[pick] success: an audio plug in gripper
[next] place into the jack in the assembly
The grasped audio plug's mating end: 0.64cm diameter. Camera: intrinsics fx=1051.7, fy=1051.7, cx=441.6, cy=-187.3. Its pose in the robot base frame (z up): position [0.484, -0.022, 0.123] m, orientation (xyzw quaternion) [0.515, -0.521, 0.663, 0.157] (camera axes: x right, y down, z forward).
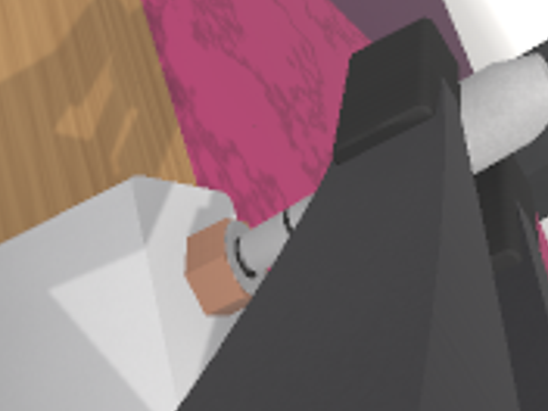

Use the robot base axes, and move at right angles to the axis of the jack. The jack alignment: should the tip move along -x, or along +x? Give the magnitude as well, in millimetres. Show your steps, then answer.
Move down in the image ≈ 0.2 mm, along [-0.97, -0.25, -0.07]
Move farther from the camera ≈ 2.5 mm, along [0.25, -0.97, 0.02]
x: 0.2 × -0.97 + 2.5 × 0.25 = 0.4 mm
Answer: 0.4 mm +x
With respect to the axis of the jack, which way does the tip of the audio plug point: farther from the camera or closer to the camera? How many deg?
0 degrees
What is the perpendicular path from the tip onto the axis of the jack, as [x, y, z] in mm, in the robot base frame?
[0.4, -2.4, 0.0]
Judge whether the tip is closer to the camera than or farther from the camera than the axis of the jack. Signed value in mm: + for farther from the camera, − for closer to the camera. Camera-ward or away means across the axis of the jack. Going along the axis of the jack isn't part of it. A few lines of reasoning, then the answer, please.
Tip at (246, 256), jack at (246, 257)
Gap along the axis ≈ 1.4 mm
Pushed straight in, it lands at (239, 259)
Its miss has a component of 7.1 px closer to the camera
Scale that way ≈ 2.88 px/mm
Offset = 7.1 / 2.88 = 2.5 mm
Answer: -2.5
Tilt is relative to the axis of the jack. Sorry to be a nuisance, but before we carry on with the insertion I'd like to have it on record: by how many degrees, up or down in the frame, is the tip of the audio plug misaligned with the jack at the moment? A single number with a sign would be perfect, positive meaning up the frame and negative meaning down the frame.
-4°
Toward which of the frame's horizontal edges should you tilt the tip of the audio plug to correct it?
Toward the top edge
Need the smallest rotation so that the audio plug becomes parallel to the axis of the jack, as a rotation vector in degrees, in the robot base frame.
[1, -4, 0]
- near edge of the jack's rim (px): (237, 262)
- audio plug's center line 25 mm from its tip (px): (380, 178)
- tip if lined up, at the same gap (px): (253, 254)
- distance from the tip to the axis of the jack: 2.5 mm
